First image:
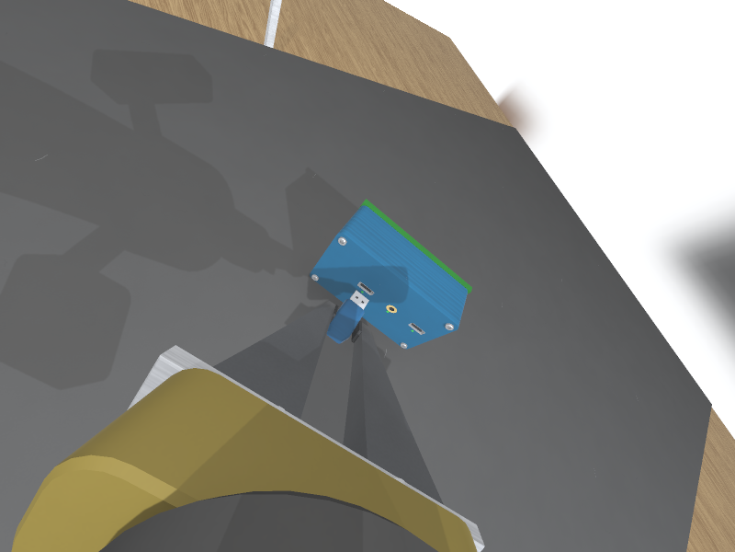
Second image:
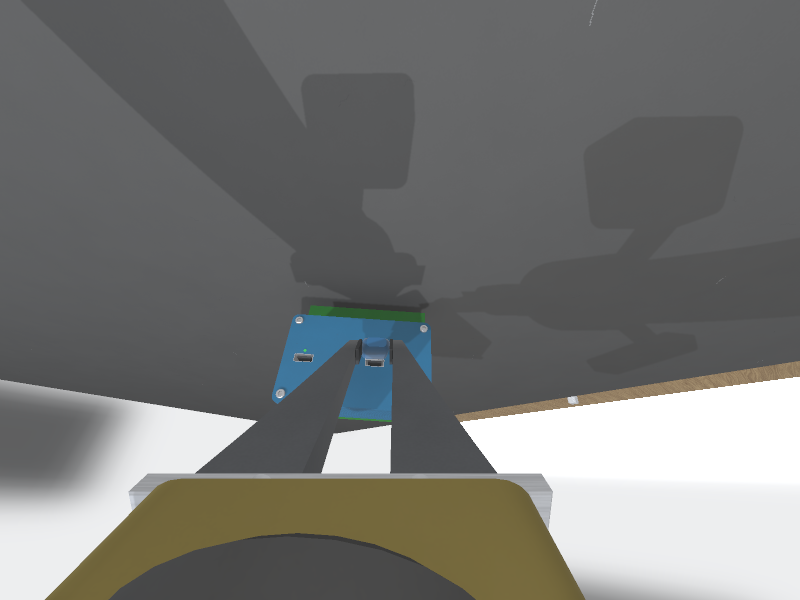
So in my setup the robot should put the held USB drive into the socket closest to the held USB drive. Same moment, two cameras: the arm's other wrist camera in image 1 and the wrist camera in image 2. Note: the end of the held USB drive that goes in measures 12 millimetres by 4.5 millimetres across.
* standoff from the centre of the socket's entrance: 7.3 mm
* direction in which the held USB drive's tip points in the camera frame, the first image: [0.39, -0.53, 0.75]
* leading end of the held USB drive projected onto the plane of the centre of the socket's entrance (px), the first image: (365, 289)
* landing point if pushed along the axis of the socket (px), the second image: (374, 360)
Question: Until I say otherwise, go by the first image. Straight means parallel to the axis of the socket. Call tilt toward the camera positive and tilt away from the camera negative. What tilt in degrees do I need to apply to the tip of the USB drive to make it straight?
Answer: +10.5°
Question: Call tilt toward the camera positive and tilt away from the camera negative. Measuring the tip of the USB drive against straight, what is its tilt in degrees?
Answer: -10.5°
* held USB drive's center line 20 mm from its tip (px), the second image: (375, 350)
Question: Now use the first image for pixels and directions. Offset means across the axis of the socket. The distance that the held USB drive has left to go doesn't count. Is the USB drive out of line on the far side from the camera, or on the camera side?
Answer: On the far side from the camera, 1.2 mm.
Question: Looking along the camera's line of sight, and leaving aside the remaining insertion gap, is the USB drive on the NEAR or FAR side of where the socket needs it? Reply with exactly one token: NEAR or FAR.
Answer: FAR
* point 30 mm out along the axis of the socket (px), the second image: (373, 345)
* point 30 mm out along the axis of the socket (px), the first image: (347, 319)
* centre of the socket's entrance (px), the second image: (374, 362)
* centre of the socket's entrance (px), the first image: (365, 288)
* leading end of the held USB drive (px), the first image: (361, 296)
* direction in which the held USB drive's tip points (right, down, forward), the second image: [-0.10, 0.37, 0.92]
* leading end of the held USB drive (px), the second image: (373, 357)
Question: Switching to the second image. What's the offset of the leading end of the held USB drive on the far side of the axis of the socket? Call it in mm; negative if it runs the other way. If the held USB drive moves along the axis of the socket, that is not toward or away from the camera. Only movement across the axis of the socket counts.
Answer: 1.1
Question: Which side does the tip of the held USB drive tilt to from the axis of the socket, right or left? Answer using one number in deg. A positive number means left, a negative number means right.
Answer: 2.6
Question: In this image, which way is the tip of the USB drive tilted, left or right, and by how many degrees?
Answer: Left, 2.6 degrees
